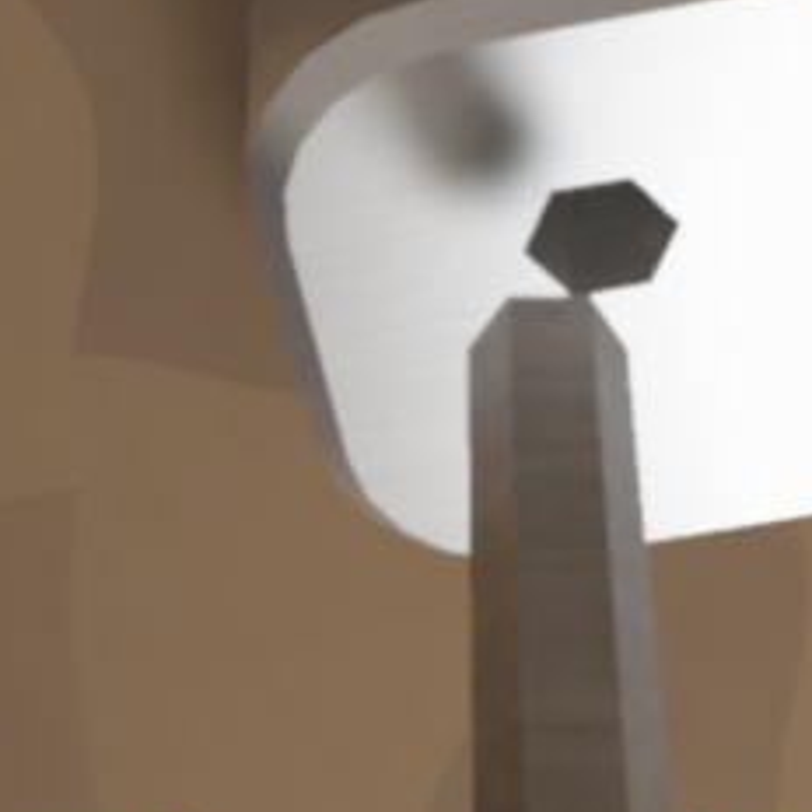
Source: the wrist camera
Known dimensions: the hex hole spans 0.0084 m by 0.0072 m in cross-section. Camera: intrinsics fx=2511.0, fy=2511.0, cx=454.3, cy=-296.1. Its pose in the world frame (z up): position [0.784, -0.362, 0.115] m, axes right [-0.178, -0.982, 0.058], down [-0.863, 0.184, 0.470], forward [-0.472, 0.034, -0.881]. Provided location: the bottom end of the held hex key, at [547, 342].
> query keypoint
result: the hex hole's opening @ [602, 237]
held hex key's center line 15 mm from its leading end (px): [560, 583]
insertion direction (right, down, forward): [-0.06, -0.47, 0.88]
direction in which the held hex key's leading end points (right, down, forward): [0.00, -0.48, 0.88]
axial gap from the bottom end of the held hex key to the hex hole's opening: 6.7 mm
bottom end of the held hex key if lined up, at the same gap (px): [617, 328]
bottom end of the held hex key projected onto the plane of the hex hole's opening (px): [535, 251]
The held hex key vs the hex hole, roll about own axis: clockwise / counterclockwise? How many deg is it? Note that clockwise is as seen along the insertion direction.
10.5 degrees clockwise
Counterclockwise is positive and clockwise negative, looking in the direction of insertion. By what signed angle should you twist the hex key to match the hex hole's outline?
+10.5°
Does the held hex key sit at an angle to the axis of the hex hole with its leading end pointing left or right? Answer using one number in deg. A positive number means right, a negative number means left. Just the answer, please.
+3.1
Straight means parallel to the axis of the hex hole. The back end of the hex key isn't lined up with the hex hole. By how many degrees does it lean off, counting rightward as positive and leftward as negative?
-3.1°
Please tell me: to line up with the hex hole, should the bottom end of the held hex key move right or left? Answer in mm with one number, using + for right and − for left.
+3.5
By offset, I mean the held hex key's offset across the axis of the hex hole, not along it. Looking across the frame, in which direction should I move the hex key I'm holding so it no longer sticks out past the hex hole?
To the right.
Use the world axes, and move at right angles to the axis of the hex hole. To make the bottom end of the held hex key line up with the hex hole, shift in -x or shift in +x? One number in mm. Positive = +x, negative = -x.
+0.1
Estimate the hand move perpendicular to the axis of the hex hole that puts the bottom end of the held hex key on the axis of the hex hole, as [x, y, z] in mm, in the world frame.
[0.1, -3.5, 0.0]
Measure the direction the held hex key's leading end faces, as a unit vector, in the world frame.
[0.00, -0.05, -1.00]
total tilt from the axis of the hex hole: 3.1 degrees
